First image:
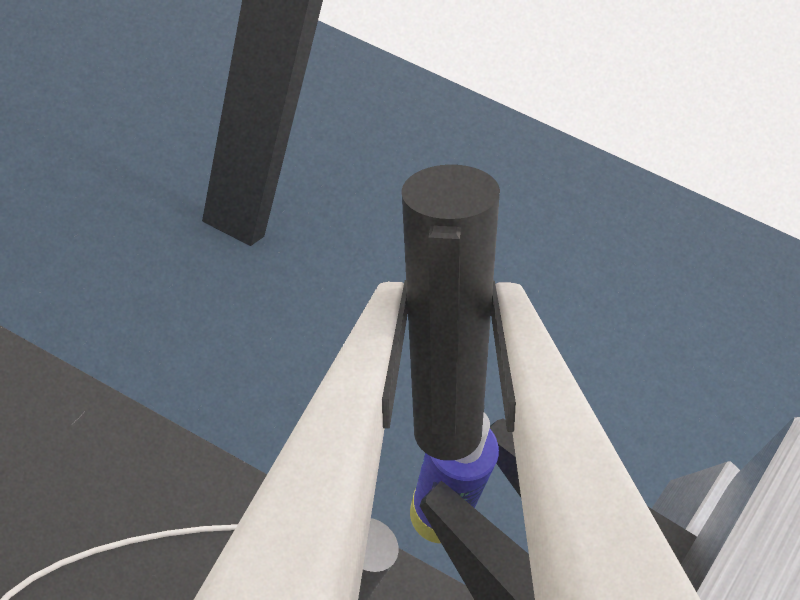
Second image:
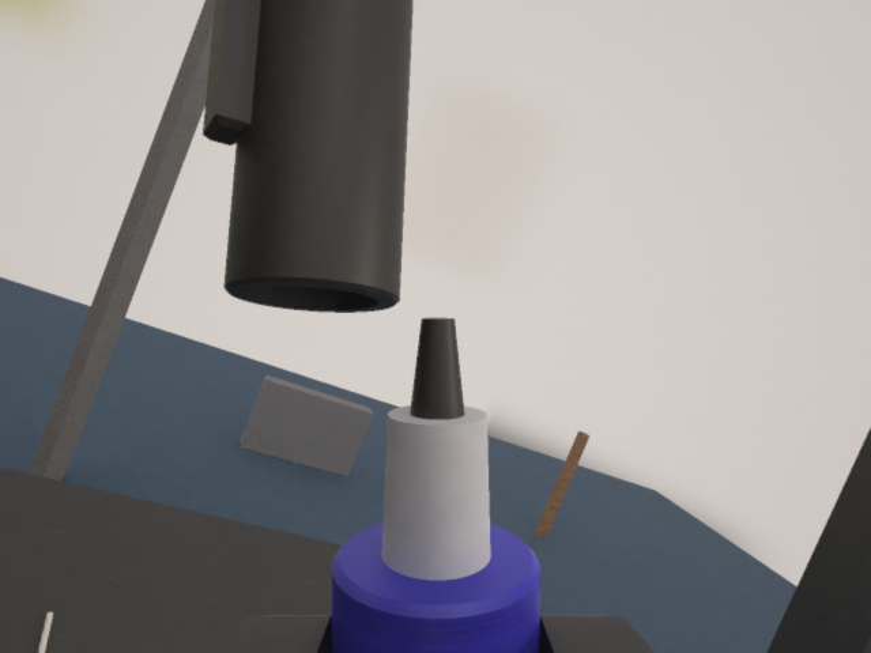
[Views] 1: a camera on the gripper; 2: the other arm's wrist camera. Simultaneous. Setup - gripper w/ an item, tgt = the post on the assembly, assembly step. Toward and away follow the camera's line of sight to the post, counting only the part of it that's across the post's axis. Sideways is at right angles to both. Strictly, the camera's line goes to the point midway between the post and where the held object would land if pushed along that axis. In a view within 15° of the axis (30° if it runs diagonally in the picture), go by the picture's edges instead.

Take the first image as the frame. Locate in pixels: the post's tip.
(478, 405)
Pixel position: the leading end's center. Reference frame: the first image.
(447, 432)
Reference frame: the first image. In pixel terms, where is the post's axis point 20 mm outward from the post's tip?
(497, 353)
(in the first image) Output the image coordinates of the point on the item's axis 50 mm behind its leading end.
(450, 232)
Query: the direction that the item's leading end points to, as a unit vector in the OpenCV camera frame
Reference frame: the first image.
[0.05, 0.73, 0.68]
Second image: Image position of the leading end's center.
(314, 299)
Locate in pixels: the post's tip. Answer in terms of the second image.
(438, 318)
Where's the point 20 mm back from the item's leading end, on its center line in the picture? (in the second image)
(329, 67)
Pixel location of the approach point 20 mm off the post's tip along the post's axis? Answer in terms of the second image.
(440, 60)
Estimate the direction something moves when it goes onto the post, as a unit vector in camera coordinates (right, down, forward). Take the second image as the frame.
[-0.01, 1.00, 0.06]
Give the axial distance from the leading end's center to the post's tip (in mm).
1 mm
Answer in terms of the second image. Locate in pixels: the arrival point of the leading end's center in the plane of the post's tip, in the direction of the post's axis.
(314, 317)
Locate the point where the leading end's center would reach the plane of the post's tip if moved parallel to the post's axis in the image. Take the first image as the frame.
(446, 435)
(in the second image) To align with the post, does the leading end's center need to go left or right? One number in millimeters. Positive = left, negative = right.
-10
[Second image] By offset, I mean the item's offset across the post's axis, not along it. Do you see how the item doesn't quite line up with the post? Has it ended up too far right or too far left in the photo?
It's ended up too far left.
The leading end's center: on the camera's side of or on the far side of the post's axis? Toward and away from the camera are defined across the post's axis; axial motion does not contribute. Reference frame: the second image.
Far side
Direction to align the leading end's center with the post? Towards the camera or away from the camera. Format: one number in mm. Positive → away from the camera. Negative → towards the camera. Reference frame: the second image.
-1
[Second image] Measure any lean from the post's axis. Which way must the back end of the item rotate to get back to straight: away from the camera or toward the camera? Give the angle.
Toward the camera, 11°
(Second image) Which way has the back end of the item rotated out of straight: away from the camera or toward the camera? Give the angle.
Away from the camera, 11°
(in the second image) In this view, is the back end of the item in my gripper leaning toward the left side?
No
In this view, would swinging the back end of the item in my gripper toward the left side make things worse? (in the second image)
No
